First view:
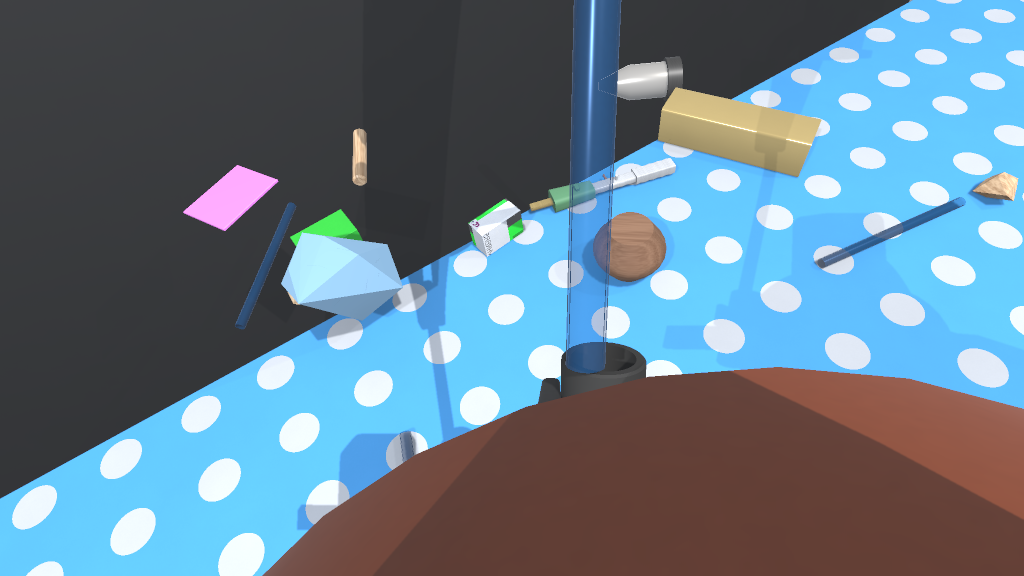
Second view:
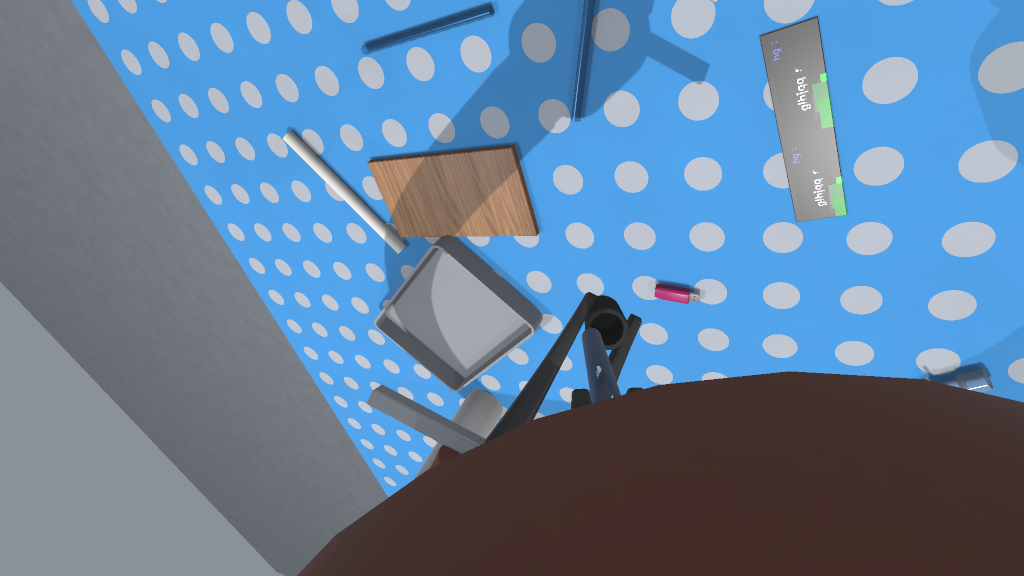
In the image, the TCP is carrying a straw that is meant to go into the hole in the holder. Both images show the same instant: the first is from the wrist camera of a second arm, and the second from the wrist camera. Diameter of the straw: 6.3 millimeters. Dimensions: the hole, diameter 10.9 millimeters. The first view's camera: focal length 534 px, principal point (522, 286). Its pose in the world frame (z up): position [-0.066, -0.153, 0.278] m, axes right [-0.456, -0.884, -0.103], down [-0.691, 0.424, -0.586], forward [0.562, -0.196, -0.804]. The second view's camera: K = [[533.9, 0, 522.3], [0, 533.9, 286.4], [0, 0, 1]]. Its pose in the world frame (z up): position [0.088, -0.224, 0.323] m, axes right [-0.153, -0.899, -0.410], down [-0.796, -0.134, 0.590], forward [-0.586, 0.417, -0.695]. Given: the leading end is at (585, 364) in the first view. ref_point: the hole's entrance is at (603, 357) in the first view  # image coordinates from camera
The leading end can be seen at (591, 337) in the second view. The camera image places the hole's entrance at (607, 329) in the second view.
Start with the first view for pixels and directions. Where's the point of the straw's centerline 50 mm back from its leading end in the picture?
(596, 20)

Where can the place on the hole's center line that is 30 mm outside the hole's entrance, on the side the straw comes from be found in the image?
(609, 175)

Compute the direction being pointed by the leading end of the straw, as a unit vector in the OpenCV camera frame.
[0.00, 0.96, 0.27]

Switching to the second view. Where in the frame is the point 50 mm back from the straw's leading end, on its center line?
(601, 378)

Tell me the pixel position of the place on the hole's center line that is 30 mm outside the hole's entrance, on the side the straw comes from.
(613, 350)

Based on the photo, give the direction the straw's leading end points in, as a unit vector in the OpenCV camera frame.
[0.08, -0.10, 0.99]

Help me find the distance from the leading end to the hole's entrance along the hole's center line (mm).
1 mm

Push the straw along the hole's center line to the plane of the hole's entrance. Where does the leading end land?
(591, 336)

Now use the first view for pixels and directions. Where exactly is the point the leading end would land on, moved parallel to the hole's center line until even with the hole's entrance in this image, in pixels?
(585, 369)

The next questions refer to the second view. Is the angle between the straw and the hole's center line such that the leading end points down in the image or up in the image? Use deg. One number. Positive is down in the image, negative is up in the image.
1

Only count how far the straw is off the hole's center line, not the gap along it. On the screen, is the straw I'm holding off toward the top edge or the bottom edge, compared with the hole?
bottom

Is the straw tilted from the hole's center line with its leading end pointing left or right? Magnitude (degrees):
Left, 1°

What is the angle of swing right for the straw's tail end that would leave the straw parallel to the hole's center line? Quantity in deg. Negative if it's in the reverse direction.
-1

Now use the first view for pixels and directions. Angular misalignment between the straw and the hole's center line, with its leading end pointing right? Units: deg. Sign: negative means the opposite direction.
0

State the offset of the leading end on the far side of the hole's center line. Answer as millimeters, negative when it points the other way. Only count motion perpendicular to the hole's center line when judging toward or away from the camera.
-5

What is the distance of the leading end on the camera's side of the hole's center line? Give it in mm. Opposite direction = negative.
5
